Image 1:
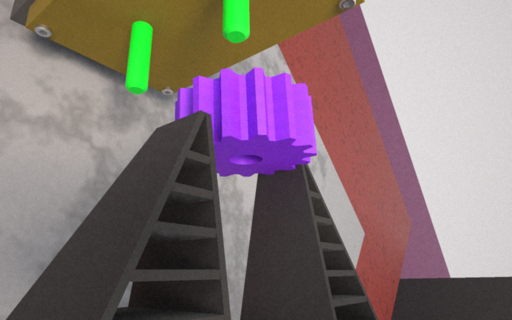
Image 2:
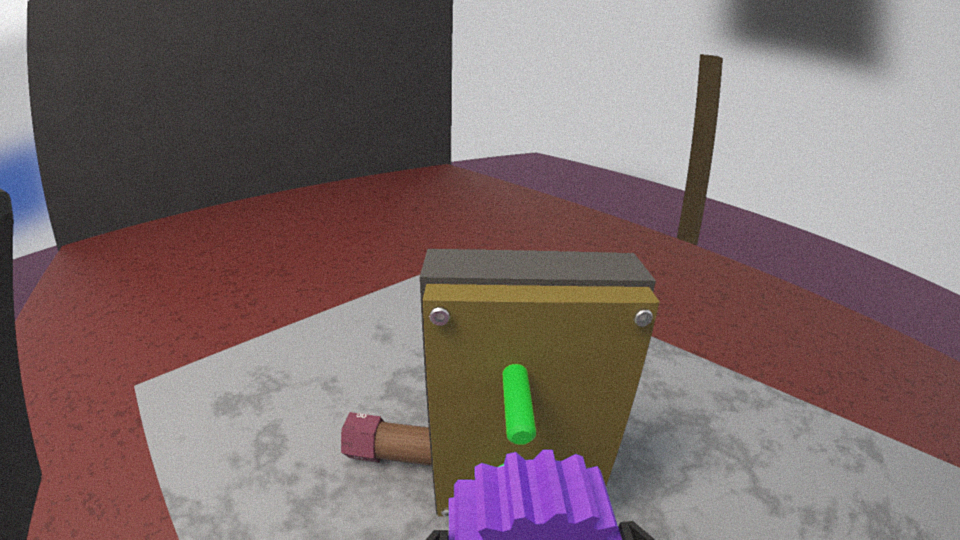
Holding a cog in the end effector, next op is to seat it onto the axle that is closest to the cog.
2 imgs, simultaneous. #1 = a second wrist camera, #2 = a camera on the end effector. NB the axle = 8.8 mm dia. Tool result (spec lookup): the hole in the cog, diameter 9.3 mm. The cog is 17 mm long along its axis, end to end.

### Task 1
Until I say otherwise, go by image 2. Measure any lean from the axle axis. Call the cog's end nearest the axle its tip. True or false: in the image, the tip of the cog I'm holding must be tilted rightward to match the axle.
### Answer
True
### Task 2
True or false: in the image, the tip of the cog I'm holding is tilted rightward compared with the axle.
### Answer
False
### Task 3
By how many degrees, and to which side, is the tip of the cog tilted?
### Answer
2° to the left
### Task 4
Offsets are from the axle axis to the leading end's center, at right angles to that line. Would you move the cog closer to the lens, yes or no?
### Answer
No
